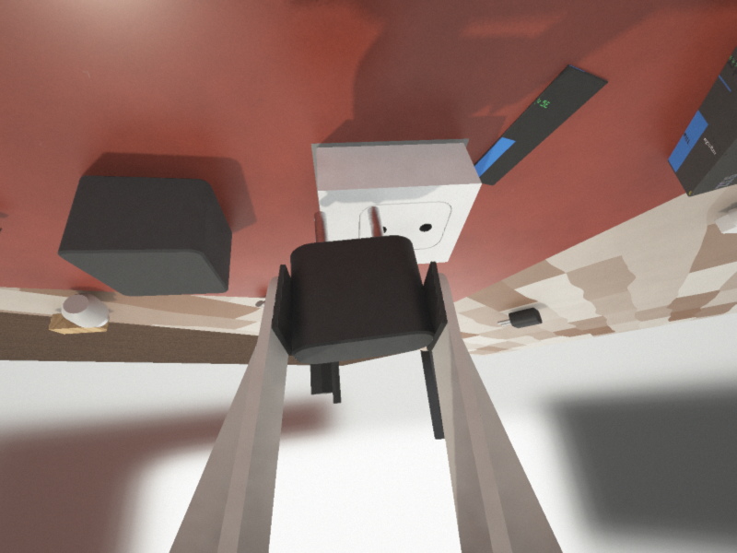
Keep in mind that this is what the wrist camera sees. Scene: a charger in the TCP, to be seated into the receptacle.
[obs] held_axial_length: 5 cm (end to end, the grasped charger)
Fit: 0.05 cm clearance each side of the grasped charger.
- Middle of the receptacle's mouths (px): (403, 229)
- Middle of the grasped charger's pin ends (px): (346, 211)
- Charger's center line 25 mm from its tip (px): (354, 272)
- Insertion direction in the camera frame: [-0.11, -0.84, 0.53]
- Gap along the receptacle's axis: 3.3 mm
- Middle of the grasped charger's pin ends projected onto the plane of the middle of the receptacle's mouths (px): (346, 205)
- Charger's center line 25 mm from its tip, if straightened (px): (352, 269)

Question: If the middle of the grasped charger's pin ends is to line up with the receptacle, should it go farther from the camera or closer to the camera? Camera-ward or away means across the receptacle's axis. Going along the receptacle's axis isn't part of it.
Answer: Farther

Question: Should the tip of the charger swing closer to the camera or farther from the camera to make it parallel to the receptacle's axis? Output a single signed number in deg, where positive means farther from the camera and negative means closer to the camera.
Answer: 3.8

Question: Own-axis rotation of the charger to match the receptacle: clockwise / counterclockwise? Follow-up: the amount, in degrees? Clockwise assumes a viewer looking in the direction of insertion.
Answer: 1.5 deg clockwise

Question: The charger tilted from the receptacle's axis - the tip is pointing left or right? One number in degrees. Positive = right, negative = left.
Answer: -0.9
